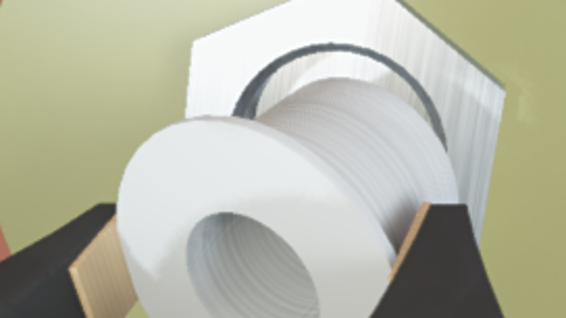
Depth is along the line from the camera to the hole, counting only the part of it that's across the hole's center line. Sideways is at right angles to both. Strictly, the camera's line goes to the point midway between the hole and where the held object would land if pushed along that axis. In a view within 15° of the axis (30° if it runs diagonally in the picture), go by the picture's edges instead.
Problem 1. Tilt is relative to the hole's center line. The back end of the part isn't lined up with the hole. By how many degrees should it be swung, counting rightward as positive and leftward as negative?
+14°
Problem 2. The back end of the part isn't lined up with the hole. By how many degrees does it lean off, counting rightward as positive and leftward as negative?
-14°
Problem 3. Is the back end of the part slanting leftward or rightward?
It slants leftward.
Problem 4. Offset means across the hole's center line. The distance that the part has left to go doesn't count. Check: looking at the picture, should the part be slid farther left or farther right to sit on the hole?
Farther left
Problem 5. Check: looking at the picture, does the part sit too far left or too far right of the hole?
Too far right
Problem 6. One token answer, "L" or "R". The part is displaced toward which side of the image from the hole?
R
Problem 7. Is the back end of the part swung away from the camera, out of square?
Yes
